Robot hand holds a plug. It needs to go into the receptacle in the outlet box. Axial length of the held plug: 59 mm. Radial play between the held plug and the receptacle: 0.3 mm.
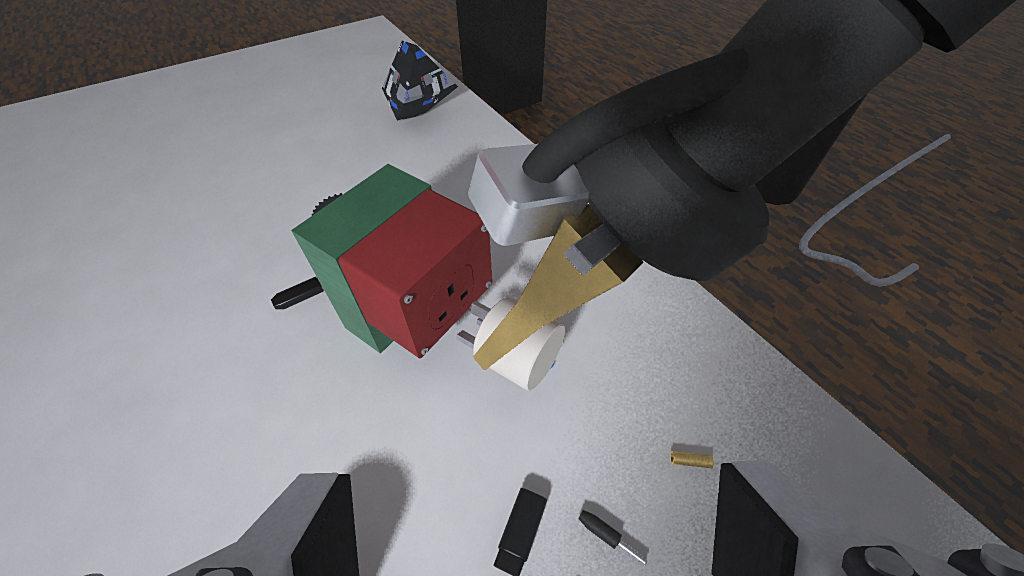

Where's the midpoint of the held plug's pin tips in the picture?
[471, 315]

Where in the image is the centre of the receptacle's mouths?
[452, 297]

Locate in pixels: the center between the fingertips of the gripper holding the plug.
[501, 344]

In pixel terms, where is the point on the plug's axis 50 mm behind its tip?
[535, 351]

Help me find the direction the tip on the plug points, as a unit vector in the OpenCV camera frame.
[-0.83, -0.42, 0.37]

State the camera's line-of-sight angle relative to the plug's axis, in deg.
65°

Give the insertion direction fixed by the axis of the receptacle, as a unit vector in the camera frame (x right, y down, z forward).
[-0.81, -0.46, 0.36]

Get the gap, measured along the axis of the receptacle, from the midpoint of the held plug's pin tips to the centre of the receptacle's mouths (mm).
15.1 mm

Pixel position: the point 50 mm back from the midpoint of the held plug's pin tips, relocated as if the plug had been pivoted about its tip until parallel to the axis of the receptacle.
[533, 354]

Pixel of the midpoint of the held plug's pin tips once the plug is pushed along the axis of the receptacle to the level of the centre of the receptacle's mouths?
[453, 304]

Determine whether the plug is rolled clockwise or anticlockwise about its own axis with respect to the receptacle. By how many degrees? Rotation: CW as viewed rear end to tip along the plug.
Clockwise, 21°

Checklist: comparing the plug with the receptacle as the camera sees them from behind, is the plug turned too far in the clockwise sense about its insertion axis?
Yes

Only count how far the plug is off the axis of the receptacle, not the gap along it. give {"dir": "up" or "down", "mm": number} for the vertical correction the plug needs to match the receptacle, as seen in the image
{"dir": "up", "mm": 3.7}

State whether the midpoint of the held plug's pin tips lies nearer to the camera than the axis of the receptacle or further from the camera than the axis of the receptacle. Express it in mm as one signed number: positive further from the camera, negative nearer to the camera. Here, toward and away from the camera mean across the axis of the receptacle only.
7.4

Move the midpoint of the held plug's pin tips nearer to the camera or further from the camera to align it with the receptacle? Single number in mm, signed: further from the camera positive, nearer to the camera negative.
-7.4

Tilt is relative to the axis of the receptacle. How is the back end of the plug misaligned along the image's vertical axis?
Tilted up

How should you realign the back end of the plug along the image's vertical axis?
Tilt it down
